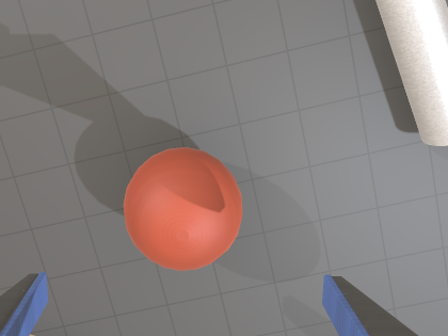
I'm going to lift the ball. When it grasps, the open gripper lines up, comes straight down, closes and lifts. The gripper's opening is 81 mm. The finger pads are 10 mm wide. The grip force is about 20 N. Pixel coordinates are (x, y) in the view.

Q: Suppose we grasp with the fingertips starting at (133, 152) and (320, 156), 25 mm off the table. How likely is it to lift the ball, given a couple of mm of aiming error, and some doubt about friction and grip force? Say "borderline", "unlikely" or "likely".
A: unlikely
